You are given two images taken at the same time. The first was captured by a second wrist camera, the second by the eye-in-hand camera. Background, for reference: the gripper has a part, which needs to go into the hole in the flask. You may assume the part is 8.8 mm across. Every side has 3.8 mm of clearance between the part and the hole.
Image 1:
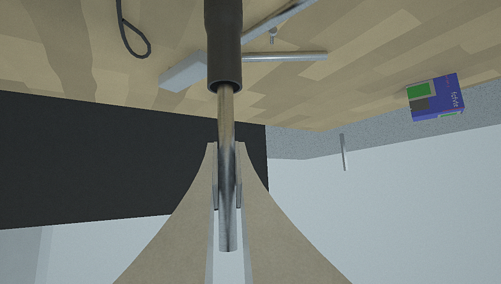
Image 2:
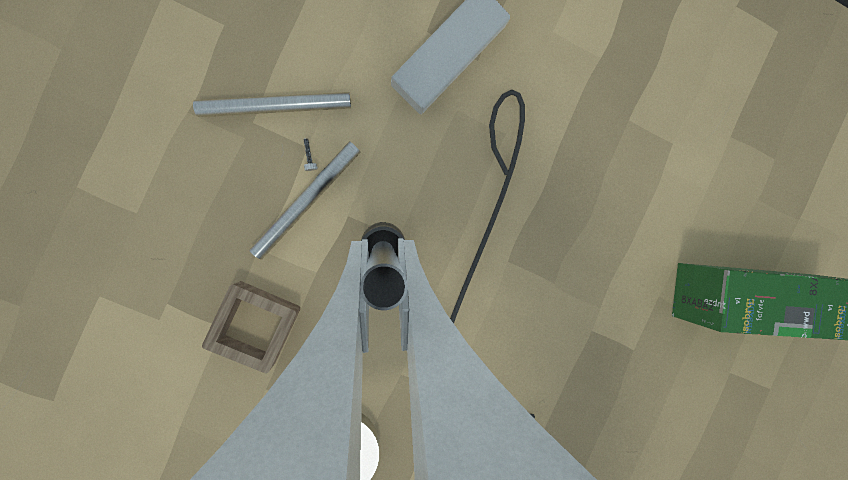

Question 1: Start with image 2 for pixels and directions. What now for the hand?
It's lined up and straight, so slide it straight in.
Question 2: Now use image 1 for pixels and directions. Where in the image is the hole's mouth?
(224, 87)
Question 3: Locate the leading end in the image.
(225, 87)
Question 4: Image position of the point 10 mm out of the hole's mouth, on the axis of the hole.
(225, 105)
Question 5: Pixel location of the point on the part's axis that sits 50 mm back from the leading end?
(226, 180)
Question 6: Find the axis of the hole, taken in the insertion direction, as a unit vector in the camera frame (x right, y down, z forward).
[-0.04, -0.98, 0.20]
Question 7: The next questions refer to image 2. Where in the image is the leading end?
(382, 252)
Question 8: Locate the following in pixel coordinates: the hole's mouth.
(383, 250)
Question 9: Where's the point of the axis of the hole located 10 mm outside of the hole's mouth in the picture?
(383, 252)
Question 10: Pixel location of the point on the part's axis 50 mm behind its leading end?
(383, 266)
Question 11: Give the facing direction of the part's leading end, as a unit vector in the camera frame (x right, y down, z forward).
[-0.11, -0.05, 0.99]
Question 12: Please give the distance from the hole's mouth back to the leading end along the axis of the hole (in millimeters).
0.2 mm
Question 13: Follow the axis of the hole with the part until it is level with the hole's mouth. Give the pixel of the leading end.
(382, 252)
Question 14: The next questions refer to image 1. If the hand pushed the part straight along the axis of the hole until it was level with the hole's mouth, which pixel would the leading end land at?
(225, 87)
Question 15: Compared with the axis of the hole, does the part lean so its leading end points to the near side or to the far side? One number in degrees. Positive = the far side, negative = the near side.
0
